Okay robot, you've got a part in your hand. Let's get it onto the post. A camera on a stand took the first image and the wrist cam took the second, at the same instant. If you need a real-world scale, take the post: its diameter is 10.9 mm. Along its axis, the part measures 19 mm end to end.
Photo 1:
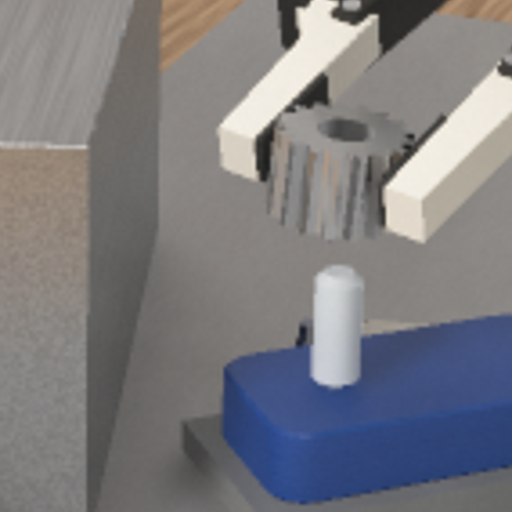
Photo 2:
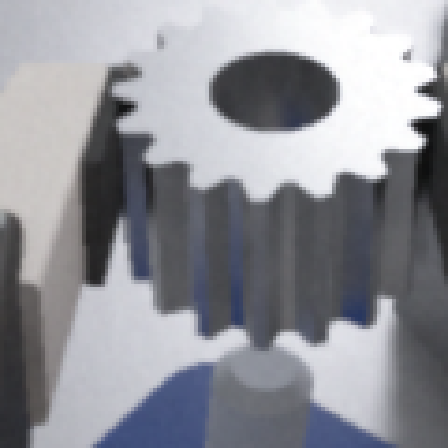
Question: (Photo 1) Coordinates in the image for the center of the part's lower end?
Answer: [334, 211]
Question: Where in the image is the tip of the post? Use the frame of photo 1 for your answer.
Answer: [339, 271]
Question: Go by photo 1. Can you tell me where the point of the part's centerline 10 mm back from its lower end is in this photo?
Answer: [340, 169]
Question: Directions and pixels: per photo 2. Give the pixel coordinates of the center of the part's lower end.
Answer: [275, 239]
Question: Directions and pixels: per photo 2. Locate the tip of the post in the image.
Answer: [264, 366]
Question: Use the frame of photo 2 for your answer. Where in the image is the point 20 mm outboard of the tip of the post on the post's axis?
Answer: [281, 230]
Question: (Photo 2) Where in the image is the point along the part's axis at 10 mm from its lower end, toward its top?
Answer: [275, 166]
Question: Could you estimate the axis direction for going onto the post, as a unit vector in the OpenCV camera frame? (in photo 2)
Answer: [-0.09, 0.86, 0.50]
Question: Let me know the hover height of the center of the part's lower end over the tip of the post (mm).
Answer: 15.6
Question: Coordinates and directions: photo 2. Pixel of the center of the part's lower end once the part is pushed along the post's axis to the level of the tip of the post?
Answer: [262, 343]
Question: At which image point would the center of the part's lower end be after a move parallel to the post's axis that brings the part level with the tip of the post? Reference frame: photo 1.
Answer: [332, 276]
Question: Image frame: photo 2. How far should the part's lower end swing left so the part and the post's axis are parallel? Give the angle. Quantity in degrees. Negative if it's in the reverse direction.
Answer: 5
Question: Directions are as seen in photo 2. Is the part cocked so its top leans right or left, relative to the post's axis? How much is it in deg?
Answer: 5 deg left
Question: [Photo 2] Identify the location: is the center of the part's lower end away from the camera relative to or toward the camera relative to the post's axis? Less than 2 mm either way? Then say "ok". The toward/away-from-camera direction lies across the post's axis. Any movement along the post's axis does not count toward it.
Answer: away
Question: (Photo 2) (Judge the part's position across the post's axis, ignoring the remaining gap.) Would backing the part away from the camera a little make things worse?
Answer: Yes
